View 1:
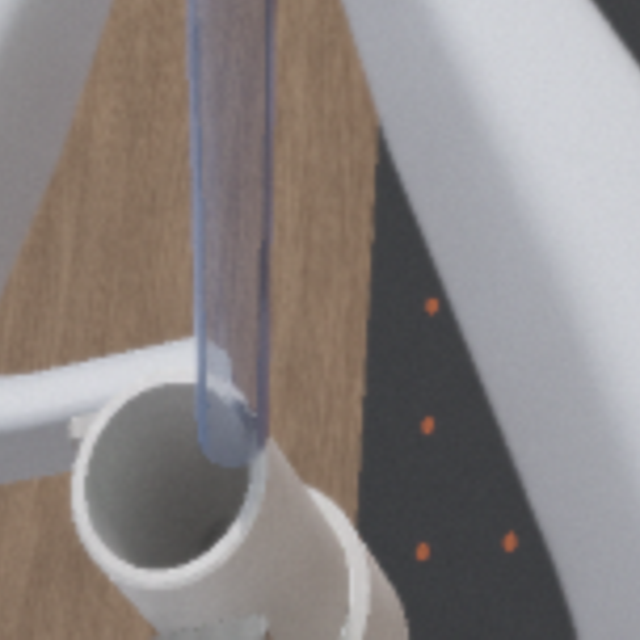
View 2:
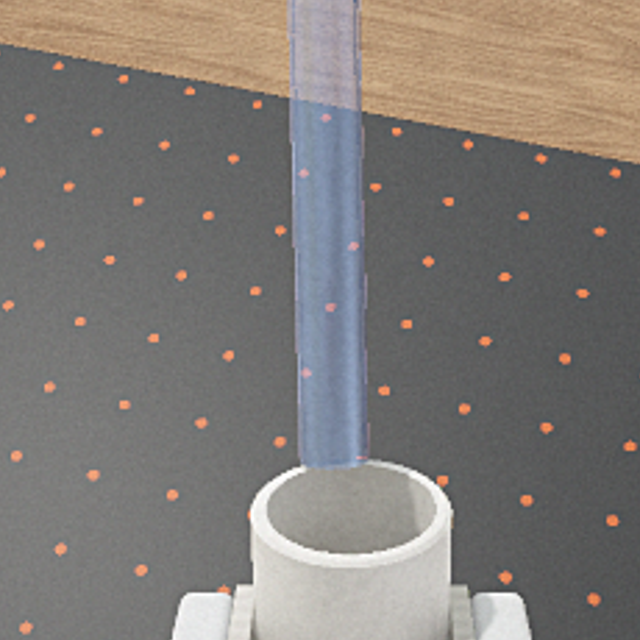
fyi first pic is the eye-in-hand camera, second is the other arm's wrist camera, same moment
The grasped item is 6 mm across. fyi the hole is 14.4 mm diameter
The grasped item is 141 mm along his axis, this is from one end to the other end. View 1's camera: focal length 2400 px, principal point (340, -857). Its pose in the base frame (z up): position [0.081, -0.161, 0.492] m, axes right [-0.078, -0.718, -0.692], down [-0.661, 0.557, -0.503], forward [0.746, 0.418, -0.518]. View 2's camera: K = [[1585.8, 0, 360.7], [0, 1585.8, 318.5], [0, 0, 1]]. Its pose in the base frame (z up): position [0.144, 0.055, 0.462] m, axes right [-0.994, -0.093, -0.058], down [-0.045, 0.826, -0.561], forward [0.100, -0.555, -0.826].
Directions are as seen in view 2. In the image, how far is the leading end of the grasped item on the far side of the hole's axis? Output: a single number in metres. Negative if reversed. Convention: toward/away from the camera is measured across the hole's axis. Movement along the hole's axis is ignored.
0.0062

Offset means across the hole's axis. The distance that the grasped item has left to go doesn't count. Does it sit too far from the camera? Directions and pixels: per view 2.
Yes.

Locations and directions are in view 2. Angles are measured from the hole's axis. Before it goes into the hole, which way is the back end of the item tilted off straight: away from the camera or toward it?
The back end is tilted 15° away from the camera.
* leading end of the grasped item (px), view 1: (233, 429)
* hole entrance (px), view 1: (167, 473)
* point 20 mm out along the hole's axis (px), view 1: (97, 383)
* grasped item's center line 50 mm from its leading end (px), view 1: (232, 113)
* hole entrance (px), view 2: (351, 507)
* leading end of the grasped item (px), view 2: (334, 460)
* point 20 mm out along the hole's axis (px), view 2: (350, 289)
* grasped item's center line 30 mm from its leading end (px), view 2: (326, 114)
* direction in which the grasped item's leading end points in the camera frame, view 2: [0.02, 0.98, 0.17]
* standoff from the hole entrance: 0.0009 m
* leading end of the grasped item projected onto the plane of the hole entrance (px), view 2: (334, 469)
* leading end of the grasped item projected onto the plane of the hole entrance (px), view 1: (236, 433)

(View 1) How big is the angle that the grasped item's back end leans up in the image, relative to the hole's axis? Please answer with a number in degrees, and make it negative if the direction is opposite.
4

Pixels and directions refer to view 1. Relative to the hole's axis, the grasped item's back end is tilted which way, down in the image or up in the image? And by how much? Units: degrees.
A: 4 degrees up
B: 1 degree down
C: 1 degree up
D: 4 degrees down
A

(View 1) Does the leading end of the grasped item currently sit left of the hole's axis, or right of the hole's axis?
right

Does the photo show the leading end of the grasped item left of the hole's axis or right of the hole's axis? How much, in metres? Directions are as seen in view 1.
right, 0.0058 m

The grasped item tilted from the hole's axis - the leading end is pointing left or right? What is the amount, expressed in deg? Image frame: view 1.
left, 15 degrees
